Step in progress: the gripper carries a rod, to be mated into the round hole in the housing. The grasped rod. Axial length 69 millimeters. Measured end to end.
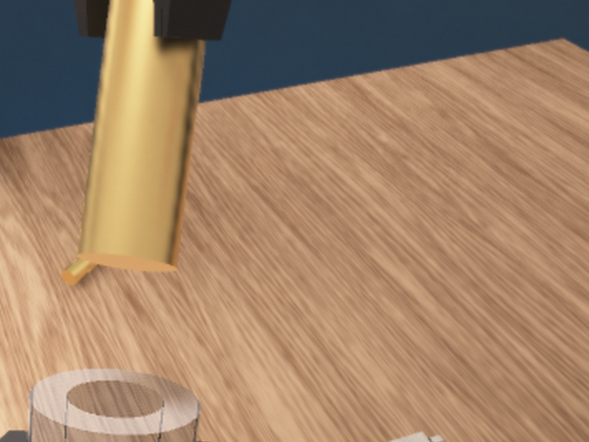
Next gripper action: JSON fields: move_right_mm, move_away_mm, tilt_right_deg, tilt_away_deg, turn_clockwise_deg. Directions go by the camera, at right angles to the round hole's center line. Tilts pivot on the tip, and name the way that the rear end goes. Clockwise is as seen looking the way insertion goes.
{"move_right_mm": 0.0, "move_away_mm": -2.2, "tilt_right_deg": -3, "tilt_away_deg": -19, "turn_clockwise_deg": 0}

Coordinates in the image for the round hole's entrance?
[115, 397]

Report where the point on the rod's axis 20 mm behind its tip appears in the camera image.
[144, 124]

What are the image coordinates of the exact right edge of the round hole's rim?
[164, 401]

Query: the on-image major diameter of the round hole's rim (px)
98 px

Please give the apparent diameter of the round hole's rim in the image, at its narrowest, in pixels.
37 px

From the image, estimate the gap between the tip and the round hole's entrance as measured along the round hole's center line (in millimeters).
20.1 mm

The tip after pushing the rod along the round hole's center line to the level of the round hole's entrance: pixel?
[116, 392]

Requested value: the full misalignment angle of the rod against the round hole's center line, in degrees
19°
